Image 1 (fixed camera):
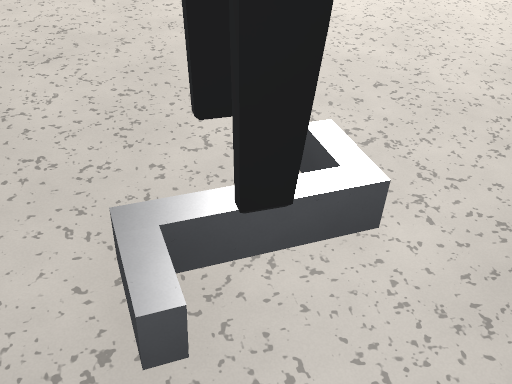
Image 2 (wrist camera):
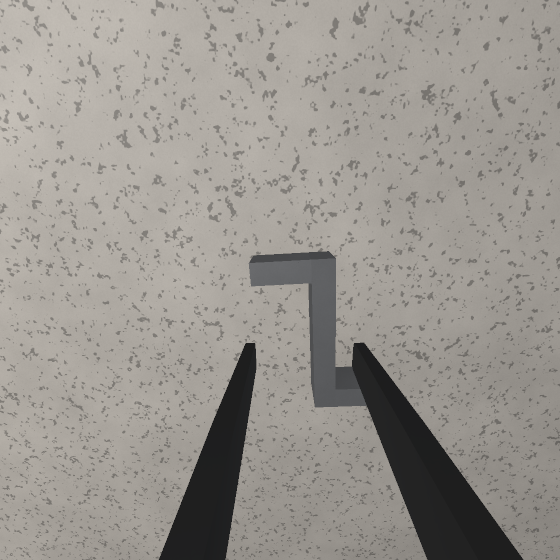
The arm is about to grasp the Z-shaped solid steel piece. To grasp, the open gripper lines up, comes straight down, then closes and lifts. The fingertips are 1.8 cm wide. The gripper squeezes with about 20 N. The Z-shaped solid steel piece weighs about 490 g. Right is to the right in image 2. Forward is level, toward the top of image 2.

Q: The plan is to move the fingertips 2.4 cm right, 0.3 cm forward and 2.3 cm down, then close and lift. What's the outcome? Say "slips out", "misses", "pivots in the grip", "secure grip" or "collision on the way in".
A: secure grip

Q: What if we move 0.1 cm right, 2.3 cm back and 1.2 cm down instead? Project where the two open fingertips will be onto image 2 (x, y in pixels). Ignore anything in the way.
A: (260, 374) and (347, 374)

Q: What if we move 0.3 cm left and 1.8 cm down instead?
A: (254, 339) and (340, 338)
